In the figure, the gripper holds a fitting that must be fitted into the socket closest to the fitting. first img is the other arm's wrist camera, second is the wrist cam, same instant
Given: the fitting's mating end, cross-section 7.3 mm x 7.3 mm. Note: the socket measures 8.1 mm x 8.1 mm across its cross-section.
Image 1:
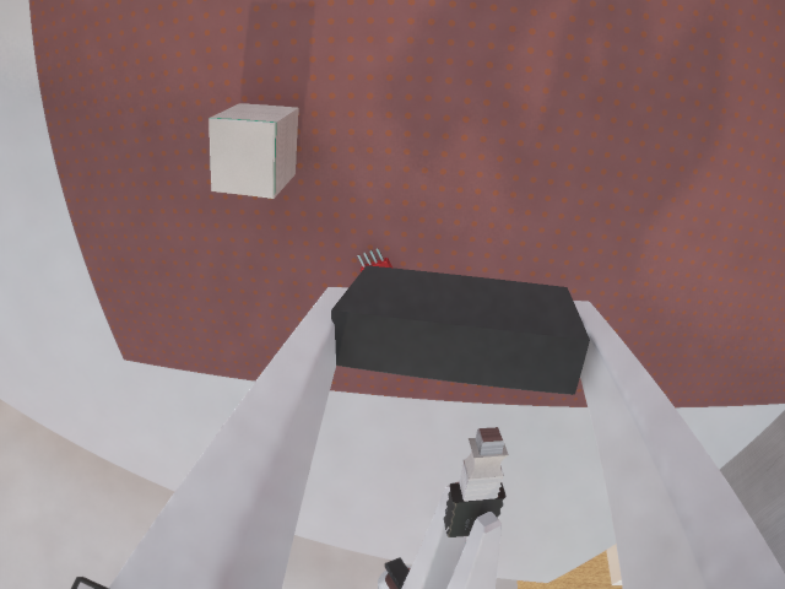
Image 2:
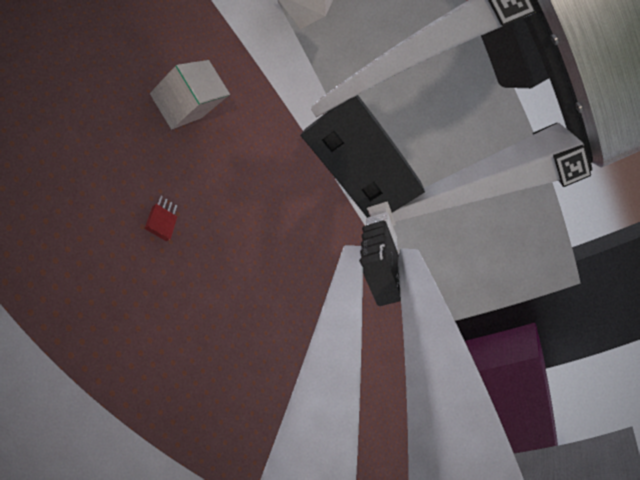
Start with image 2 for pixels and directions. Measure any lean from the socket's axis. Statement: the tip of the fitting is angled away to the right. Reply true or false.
true

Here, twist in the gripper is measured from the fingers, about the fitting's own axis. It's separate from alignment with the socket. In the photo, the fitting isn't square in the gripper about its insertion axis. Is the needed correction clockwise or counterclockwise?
Clockwise

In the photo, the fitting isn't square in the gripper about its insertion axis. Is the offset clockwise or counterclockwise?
Counterclockwise

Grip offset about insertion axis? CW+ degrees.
-23.8°

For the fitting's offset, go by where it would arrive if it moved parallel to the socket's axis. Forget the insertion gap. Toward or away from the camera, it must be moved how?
Away from the camera

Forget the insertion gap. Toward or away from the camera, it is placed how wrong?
Too much toward the camera

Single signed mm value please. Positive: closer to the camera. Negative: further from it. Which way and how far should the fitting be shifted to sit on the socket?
-2.9

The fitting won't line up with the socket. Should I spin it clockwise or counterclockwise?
Spin it 15.1° counterclockwise.

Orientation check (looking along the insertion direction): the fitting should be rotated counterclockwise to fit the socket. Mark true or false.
True

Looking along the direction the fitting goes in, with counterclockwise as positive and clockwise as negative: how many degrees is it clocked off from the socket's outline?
-15.1°

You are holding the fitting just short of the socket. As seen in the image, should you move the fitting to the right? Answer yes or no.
No
